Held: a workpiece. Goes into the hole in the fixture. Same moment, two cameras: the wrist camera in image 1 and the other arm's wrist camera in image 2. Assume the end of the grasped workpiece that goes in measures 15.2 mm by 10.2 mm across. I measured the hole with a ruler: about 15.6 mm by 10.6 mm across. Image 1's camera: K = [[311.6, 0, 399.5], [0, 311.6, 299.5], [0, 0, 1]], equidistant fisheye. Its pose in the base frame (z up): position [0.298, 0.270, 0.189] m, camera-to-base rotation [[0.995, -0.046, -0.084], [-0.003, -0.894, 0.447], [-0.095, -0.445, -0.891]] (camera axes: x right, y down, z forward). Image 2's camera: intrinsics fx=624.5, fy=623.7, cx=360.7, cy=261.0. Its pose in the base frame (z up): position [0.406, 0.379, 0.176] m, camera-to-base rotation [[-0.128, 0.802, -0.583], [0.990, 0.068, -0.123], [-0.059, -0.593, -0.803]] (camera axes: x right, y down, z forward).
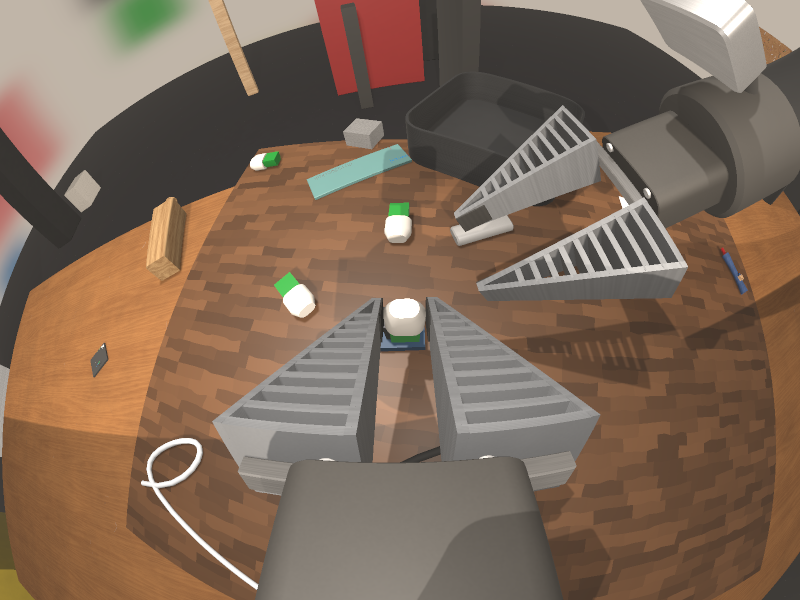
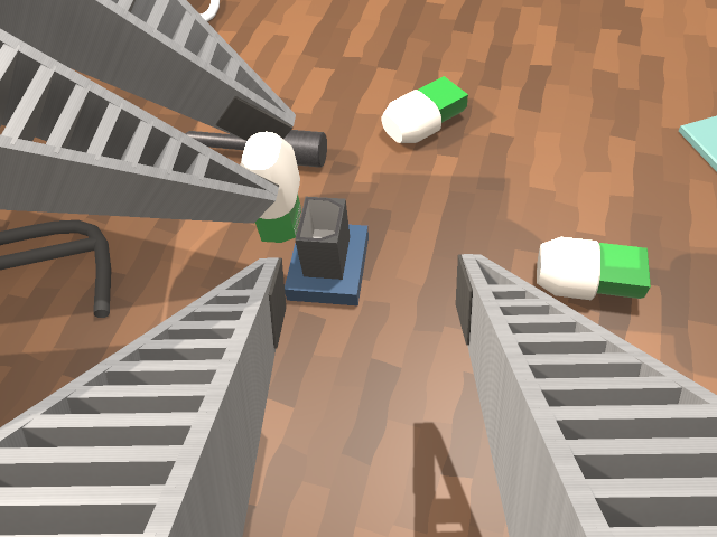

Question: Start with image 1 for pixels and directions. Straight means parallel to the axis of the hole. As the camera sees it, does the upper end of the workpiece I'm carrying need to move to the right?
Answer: No
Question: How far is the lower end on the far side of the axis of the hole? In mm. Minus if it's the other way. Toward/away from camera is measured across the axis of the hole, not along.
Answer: -12
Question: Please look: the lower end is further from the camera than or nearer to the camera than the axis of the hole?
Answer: Nearer
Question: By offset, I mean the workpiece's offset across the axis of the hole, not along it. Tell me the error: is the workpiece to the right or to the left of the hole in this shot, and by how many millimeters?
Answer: To the right, 2 millimeters
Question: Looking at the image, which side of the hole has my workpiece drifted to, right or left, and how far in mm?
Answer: Right, 2 mm
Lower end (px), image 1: (405, 333)
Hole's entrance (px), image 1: (398, 316)
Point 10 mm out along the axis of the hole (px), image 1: (396, 309)
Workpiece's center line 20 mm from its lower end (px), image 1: (404, 319)
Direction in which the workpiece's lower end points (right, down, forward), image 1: [0.03, 0.45, 0.89]
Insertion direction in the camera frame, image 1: [0.10, 0.44, 0.89]
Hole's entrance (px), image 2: (320, 219)
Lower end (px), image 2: (282, 223)
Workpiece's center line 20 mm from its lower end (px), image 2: (270, 181)
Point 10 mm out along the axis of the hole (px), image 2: (317, 197)
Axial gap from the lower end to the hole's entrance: 2 mm
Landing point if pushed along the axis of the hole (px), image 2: (283, 227)
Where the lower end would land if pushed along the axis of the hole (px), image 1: (405, 334)
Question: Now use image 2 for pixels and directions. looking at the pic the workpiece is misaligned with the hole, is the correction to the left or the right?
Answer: to the right
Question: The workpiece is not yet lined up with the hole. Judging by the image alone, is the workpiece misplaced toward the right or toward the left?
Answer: Toward the left
